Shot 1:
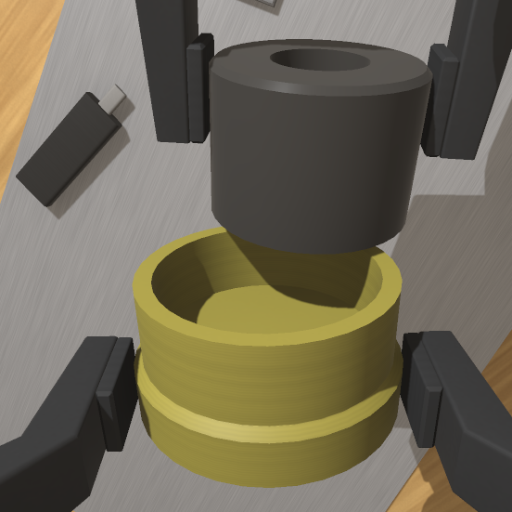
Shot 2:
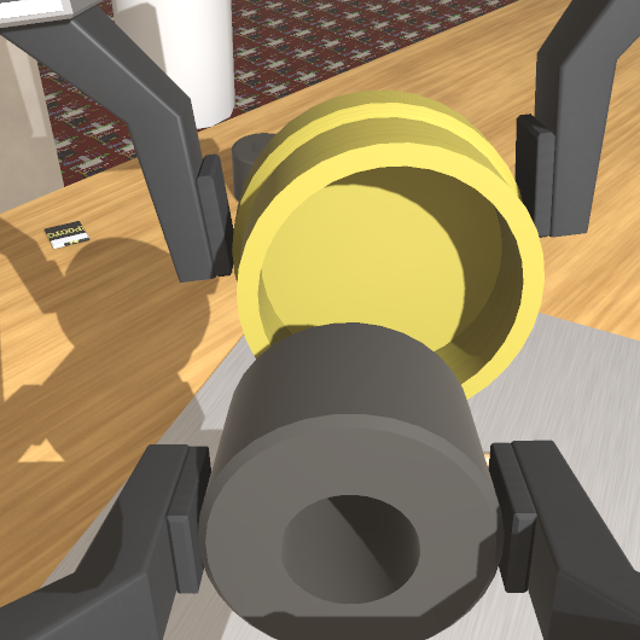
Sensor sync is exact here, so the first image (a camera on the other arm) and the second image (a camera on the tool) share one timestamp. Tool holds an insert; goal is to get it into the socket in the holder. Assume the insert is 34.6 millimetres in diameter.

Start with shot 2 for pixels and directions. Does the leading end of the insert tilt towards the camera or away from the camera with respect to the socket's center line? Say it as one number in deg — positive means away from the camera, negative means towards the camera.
5.3

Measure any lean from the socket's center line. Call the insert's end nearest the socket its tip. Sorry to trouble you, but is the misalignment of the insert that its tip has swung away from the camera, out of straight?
Yes

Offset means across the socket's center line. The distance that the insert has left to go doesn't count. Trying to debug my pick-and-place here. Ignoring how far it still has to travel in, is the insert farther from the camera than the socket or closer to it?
Farther

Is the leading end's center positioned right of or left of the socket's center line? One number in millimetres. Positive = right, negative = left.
-8.8
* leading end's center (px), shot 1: [308, 205]
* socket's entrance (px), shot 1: [266, 271]
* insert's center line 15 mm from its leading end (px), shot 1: [314, 122]
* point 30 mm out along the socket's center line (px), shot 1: [262, 62]
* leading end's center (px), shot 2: [348, 434]
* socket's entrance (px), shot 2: [390, 298]
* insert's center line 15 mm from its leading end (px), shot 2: [349, 498]
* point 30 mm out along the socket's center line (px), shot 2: [425, 433]
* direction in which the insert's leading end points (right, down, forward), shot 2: [0.03, -0.46, 0.89]
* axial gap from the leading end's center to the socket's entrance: 3.6 mm
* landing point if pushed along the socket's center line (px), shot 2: [346, 420]
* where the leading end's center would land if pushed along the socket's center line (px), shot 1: [307, 224]
